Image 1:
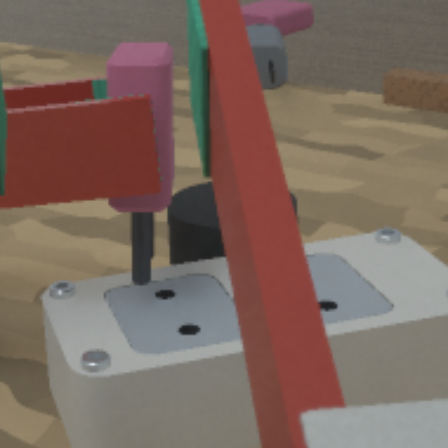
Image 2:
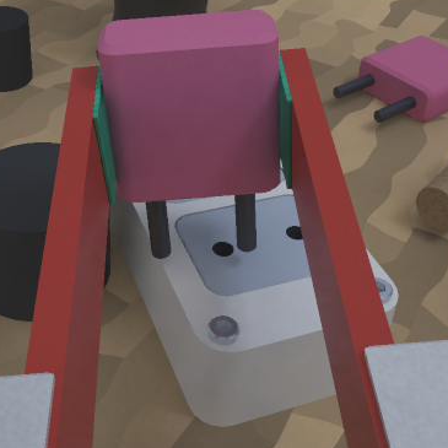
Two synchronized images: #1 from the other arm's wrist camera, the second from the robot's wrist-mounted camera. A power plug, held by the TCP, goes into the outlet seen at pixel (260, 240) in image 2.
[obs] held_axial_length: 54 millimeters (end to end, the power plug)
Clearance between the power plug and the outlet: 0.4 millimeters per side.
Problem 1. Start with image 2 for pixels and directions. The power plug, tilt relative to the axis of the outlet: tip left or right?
right
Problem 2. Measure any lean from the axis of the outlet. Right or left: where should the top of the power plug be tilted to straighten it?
right
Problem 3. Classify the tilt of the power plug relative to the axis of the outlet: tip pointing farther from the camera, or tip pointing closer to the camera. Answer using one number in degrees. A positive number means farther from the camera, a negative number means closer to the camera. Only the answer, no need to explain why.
-2
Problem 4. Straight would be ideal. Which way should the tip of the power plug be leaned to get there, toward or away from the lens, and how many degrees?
Away from the lens, 2°
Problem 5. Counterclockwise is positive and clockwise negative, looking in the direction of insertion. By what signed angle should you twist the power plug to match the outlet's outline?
+18°
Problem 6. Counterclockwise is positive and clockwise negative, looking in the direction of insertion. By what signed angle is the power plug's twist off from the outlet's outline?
-18°
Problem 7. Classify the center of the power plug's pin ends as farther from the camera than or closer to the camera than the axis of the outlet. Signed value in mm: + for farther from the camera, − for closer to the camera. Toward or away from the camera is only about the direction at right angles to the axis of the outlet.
-10
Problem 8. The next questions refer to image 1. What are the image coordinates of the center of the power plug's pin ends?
[143, 269]
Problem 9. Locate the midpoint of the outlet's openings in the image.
[176, 311]
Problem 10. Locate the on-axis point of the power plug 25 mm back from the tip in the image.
[142, 169]
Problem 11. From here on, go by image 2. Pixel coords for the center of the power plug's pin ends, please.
[204, 250]
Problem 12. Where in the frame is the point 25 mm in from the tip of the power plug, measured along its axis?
[197, 156]
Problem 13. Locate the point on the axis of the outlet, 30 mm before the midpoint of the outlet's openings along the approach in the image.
[273, 134]
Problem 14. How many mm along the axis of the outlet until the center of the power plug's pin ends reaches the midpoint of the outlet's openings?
4 mm
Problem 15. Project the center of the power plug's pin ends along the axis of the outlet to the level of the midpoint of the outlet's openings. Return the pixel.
[203, 264]
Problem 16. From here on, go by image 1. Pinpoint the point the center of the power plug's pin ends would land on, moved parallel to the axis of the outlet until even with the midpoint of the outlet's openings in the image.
[144, 285]
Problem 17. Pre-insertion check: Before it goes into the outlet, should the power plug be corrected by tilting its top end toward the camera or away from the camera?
Its top end should be tilted 6° toward the camera.
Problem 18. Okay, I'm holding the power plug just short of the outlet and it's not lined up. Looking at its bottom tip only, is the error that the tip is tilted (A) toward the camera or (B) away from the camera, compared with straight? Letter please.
A
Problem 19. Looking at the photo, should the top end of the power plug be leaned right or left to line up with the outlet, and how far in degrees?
Left, 3°
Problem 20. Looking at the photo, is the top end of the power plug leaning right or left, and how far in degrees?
Right, 3°
